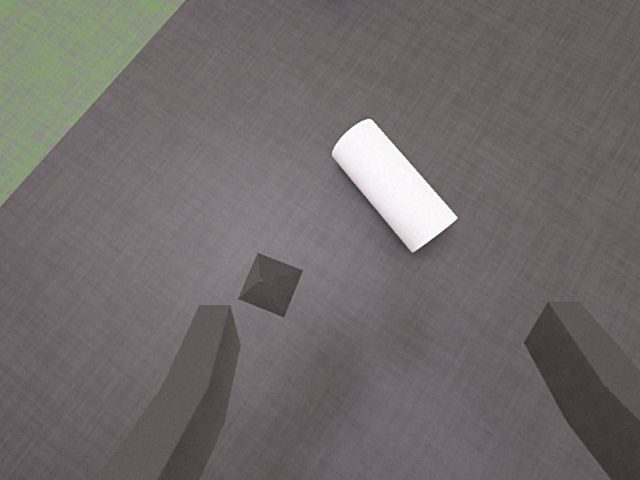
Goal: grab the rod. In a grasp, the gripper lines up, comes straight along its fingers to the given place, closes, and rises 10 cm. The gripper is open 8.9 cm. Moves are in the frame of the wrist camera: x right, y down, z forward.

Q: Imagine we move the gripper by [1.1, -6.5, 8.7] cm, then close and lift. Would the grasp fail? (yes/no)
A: yes
